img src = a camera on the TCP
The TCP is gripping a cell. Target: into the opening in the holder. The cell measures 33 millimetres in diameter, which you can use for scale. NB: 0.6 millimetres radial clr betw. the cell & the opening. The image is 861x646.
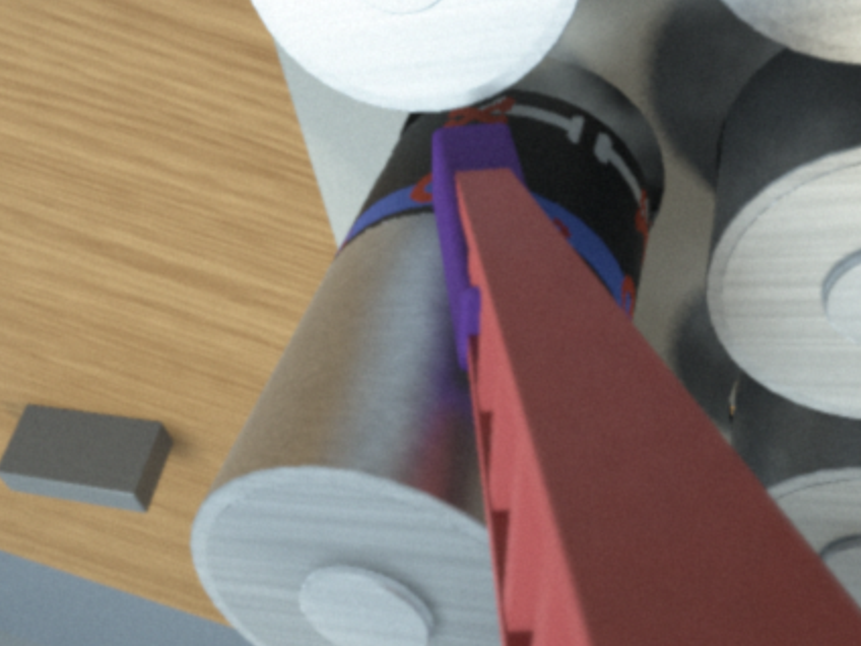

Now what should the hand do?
It's lined up and straight, so slide it straight in.
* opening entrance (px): (524, 179)
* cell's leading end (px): (511, 209)
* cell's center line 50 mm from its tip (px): (403, 510)
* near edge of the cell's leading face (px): (553, 94)
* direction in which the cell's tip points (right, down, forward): [0.35, -0.64, 0.68]
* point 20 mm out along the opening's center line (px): (490, 271)
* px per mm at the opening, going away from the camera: 6.7
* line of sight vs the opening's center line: 33°
